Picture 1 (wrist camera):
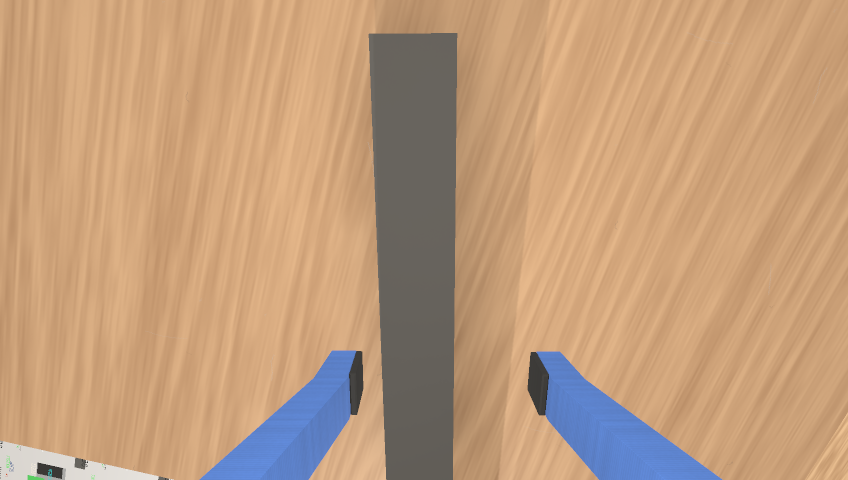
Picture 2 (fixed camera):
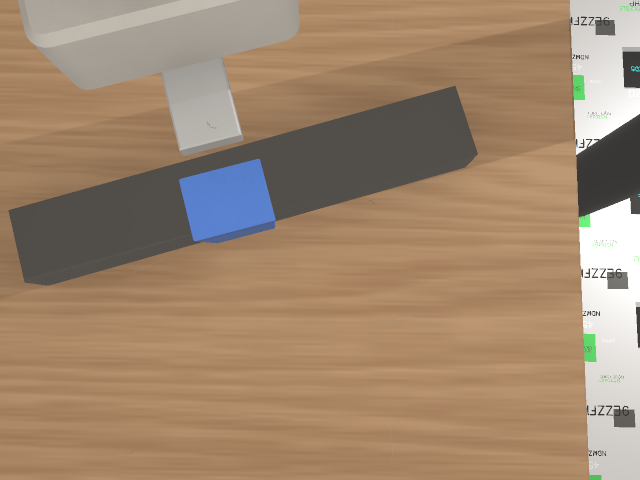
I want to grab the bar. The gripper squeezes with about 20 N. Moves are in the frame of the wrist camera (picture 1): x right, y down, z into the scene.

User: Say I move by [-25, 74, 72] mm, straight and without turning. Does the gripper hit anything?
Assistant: No
